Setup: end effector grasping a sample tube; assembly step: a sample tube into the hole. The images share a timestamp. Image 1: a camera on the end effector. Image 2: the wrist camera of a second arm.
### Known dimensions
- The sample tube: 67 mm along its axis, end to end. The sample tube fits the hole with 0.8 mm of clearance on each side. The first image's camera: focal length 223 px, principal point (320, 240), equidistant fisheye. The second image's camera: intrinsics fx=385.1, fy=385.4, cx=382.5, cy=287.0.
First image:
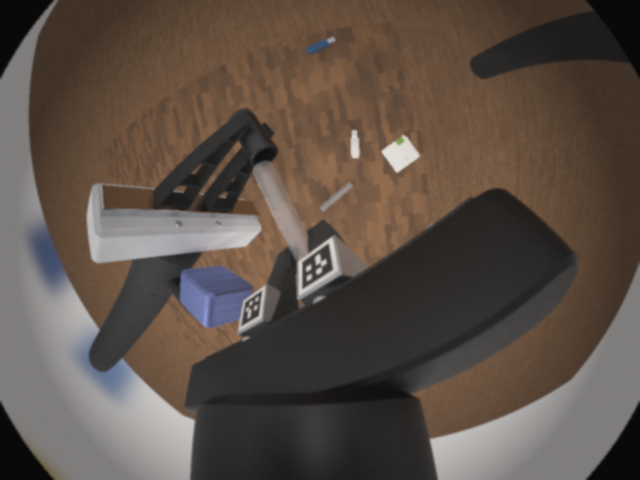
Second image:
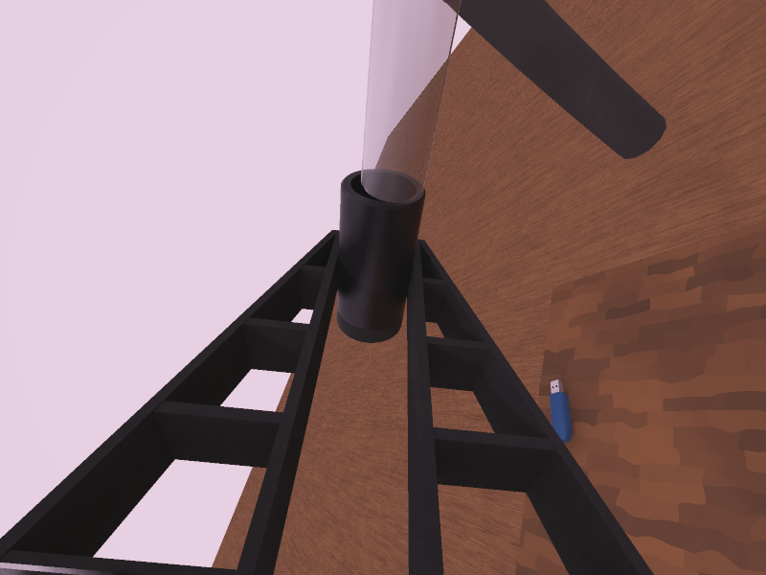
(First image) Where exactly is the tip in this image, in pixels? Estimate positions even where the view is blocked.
(261, 166)

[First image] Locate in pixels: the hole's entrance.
(265, 156)

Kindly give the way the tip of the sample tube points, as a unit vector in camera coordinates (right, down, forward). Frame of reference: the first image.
[-0.46, -0.88, 0.14]

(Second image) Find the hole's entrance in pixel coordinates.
(383, 185)

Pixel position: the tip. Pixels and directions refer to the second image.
(391, 186)

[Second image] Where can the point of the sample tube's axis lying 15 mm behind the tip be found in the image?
(403, 96)

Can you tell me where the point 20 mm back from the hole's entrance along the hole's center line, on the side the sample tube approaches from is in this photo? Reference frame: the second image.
(396, 66)

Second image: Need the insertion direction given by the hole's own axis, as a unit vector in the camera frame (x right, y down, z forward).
[-0.10, 0.76, 0.64]

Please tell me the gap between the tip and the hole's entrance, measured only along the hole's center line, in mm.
2.4

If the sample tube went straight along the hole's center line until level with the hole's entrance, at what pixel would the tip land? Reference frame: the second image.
(390, 199)

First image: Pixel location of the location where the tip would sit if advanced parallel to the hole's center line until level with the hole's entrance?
(260, 163)

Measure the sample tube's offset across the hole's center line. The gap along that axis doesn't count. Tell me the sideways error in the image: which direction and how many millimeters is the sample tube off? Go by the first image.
Left, 4.3 mm

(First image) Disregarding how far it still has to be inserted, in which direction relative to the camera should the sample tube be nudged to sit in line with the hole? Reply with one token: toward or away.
toward

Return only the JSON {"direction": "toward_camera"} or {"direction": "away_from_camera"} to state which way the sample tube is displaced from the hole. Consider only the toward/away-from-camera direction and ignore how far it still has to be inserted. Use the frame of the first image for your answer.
{"direction": "away_from_camera"}

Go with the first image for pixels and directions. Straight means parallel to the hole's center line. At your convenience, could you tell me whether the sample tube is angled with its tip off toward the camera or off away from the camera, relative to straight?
Toward

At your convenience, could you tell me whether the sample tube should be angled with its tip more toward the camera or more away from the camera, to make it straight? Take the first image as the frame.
Away

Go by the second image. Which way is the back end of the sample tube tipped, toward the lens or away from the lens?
Toward the lens

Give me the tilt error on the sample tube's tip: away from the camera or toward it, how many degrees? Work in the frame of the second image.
Away from the camera, 5°
